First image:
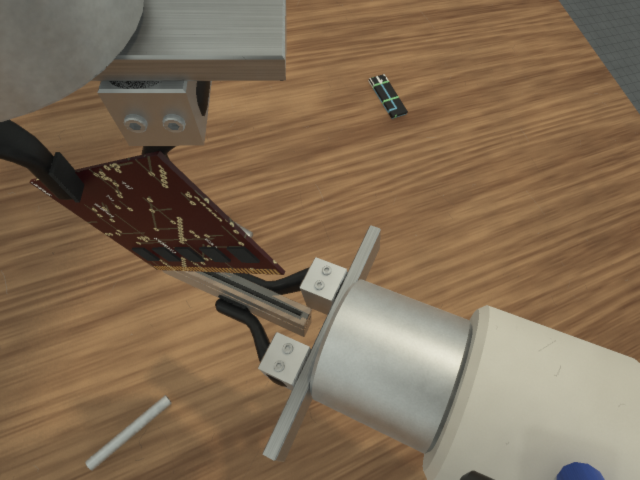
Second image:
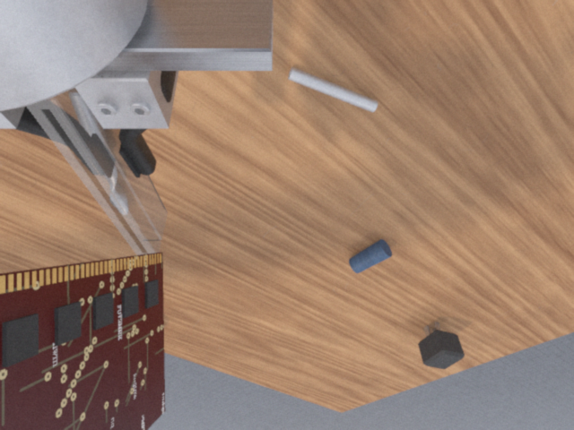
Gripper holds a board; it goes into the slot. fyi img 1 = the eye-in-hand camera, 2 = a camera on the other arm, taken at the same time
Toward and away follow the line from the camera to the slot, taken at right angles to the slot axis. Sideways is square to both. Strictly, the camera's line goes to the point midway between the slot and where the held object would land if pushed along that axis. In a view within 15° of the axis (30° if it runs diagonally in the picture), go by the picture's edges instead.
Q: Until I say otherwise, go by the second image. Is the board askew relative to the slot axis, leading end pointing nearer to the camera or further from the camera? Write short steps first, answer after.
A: If it were straight, the board would be seen about 66° from end-on
It's seen about 93° from end-on
Its rear end leans 93 - 66 = 27° further from the camera, so its leading end points nearer to the camera
Answer: Nearer

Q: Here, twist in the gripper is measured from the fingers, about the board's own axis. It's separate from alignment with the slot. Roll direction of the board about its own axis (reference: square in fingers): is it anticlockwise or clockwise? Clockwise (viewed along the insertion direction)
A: Clockwise

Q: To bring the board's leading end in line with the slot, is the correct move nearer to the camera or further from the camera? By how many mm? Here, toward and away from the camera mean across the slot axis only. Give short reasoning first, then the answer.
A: The second image: leading end at (101, 260), slot at (107, 199)
The first image: leading end at (213, 270), slot at (228, 281)
Let g be the gap along the axis, d the offset away from the second image's camera, and s the offset to the right in the second image
s ≈ 3.5 mm
In the second image it looks 17.5 mm out along the axis: 0.84 g + 0.54 d - 0.01 s = 17.5
In the first image it looks 6.4 mm out along the axis: 0.39 g + 0.92 d - 0.08 s = 6.4
Solving: g = 22.3 mm, d = -2.2 mm
Answer: 2.2 mm further

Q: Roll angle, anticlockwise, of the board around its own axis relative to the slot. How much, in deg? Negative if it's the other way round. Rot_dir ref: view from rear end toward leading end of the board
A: +8

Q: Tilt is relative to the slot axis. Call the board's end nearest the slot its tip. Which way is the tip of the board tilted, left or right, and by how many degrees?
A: Left, 17 degrees

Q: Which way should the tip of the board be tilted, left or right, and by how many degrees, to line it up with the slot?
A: Right, 17 degrees
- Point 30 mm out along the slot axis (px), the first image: (215, 254)
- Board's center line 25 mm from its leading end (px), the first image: (169, 236)
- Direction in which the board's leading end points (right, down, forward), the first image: [0.47, 0.56, 0.69]
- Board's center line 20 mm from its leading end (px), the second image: (101, 328)
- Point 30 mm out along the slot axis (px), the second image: (78, 284)
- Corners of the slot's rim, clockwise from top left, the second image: (43, 113), (51, 113), (146, 252), (142, 252)
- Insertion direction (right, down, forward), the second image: [0.00, -0.83, 0.56]
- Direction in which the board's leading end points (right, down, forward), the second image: [-0.03, -1.00, 0.04]
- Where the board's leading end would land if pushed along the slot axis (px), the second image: (120, 199)
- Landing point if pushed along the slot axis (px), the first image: (223, 288)
